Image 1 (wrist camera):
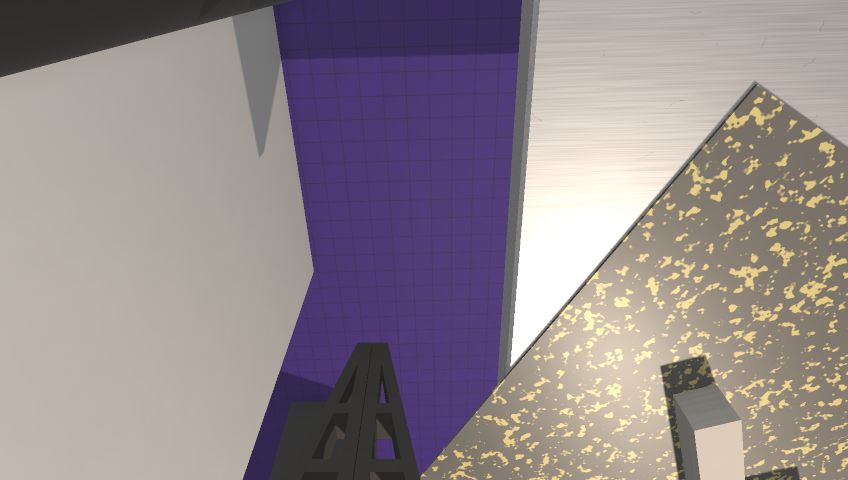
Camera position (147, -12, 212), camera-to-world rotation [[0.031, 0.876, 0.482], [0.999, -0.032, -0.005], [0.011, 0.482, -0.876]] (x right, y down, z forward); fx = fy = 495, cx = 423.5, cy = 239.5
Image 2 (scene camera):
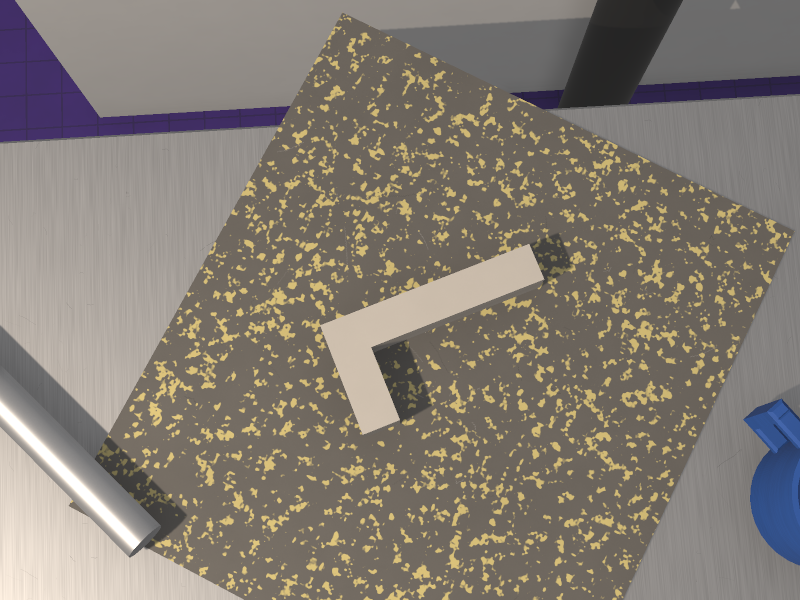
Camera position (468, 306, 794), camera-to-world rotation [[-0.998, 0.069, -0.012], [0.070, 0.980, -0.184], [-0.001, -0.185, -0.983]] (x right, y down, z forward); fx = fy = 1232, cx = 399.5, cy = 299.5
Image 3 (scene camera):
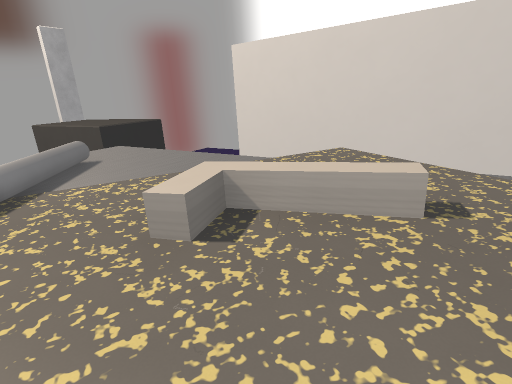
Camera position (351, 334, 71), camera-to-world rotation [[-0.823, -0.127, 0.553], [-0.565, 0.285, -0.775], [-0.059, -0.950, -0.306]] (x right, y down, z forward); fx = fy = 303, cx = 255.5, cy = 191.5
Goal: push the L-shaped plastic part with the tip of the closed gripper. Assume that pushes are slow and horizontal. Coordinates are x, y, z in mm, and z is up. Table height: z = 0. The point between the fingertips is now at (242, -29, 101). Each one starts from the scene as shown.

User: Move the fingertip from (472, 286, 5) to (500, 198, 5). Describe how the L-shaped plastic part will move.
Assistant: It slides, and turns clockwise by about 25° (seen from above).

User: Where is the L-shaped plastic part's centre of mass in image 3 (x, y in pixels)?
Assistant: (272, 189)

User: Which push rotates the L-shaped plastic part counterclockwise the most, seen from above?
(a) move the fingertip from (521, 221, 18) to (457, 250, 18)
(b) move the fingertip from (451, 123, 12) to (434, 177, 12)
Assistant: (a)

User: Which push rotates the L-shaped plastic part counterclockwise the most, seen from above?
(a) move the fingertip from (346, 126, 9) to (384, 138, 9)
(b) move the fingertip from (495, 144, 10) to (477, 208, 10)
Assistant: (b)

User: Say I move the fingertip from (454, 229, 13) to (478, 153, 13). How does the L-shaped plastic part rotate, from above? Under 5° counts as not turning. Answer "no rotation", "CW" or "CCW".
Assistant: CW
